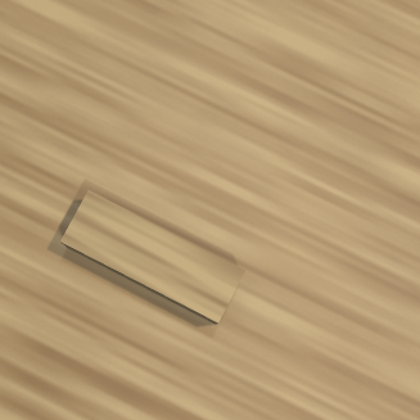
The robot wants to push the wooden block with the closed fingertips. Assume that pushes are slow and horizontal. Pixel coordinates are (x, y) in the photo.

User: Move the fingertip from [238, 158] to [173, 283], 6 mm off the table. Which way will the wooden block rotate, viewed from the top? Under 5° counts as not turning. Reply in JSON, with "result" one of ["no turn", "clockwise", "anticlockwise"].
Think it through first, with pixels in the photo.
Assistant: In the photo, it goes mostly down.
The center of mass is at [153, 258].
The push's line passes right of the center of mass.
Pushing down, right of the center of mass, turns it clockwise.
Answer: {"result": "clockwise"}
